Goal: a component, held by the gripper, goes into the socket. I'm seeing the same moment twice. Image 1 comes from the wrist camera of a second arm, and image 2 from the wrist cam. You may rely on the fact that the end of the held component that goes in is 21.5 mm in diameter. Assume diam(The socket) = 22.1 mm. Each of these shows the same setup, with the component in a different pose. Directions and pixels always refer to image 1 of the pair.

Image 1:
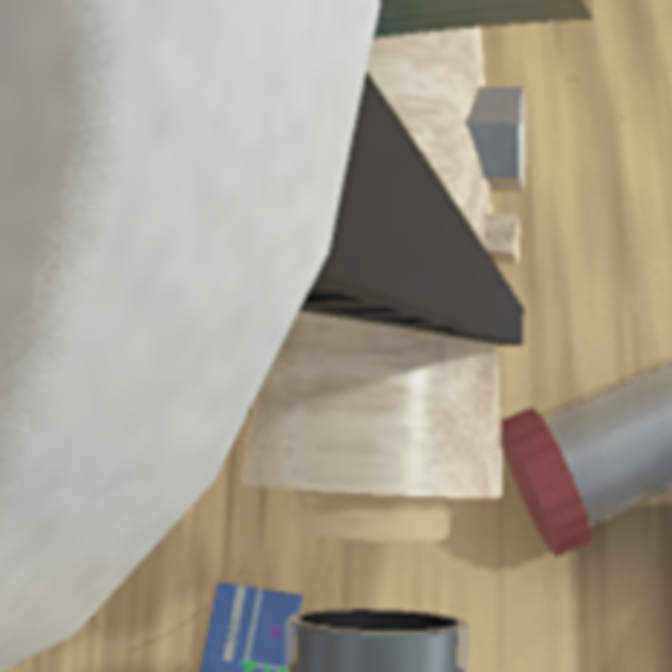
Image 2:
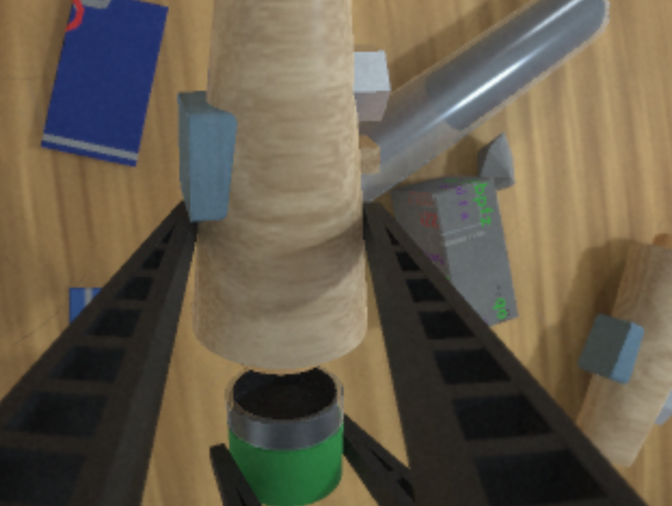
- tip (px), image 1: (370,534)
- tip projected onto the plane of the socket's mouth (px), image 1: (367,620)
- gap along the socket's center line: 11.8 mm

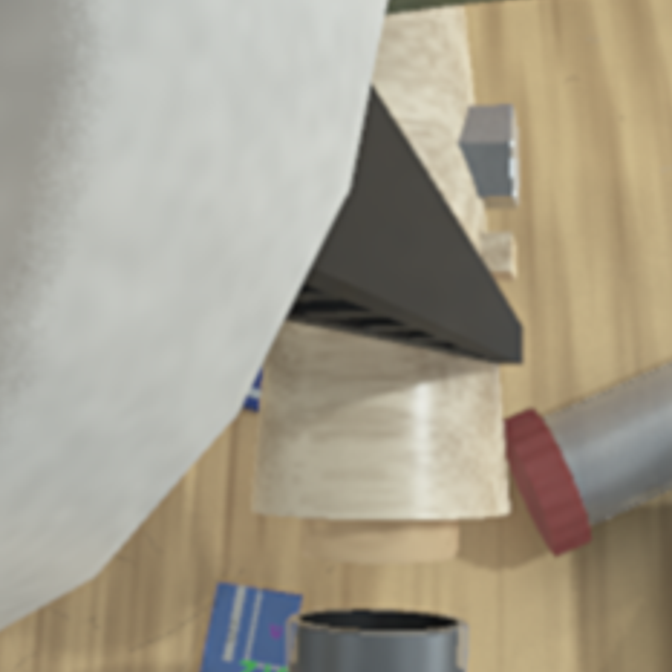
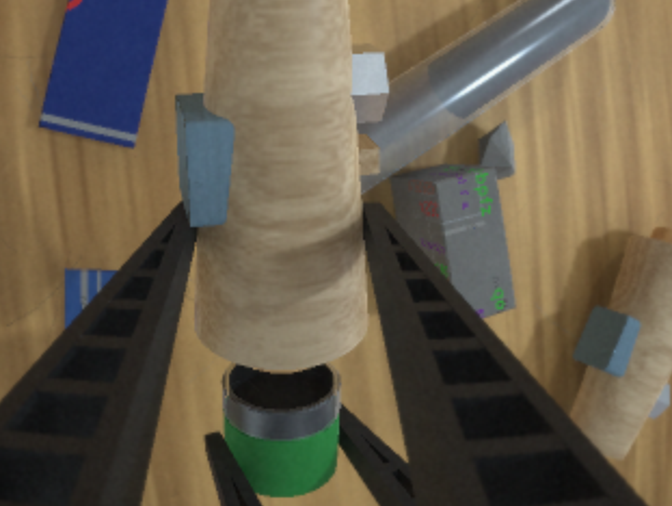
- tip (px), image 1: (379,555)
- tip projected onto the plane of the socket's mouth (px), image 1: (377,619)
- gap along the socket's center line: 8.9 mm

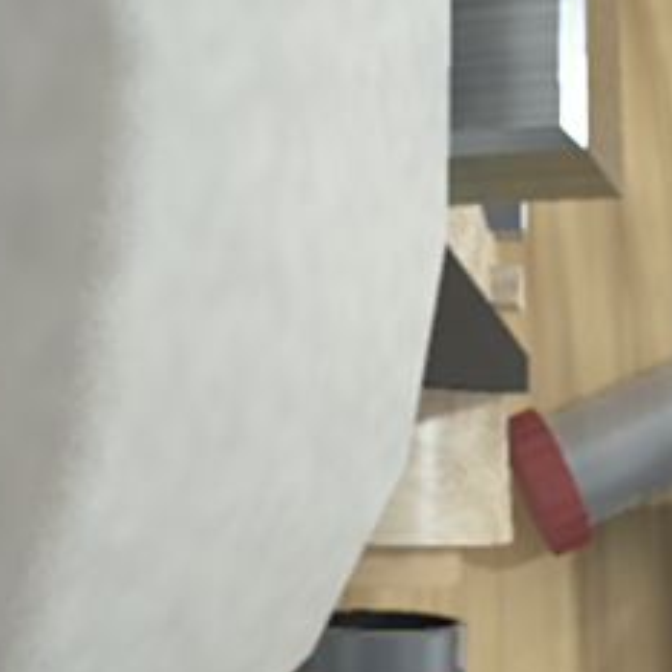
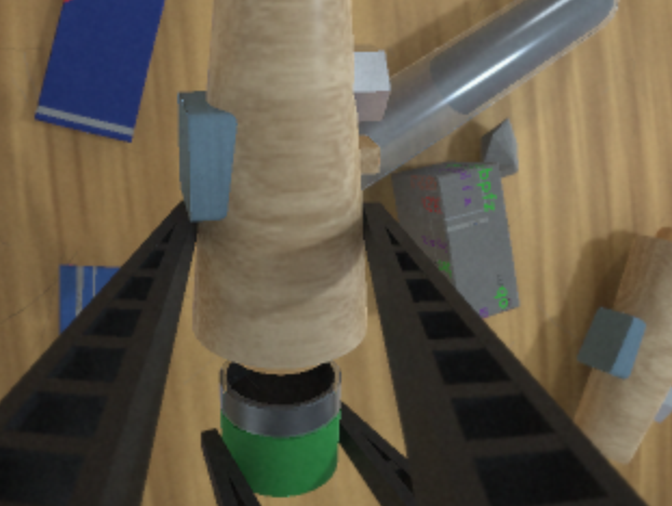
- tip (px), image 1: (383,580)
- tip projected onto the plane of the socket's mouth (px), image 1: (382,618)
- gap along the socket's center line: 5.3 mm

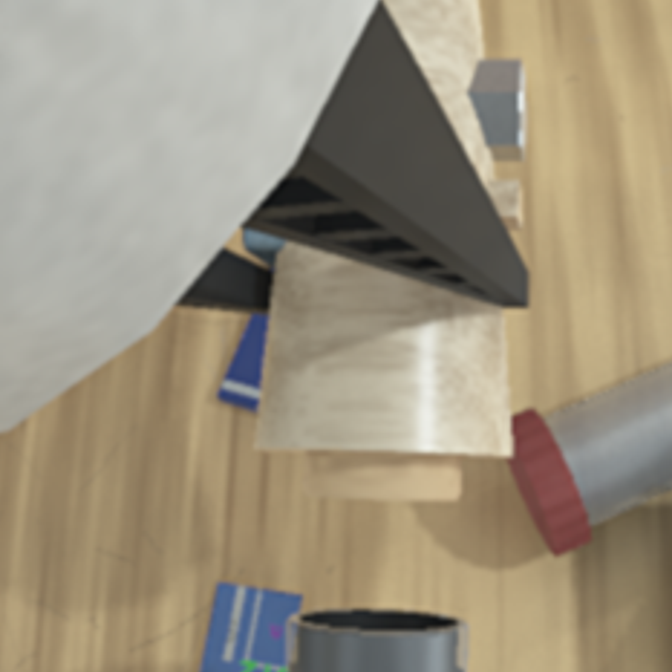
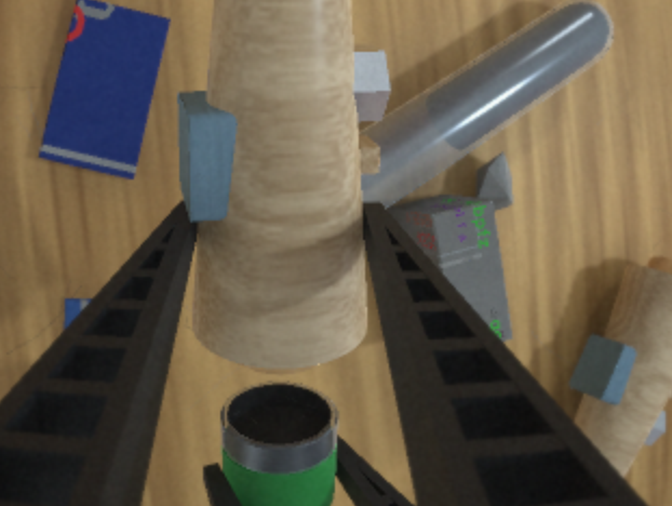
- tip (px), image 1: (381,498)
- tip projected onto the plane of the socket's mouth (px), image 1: (378,619)
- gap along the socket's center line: 16.7 mm
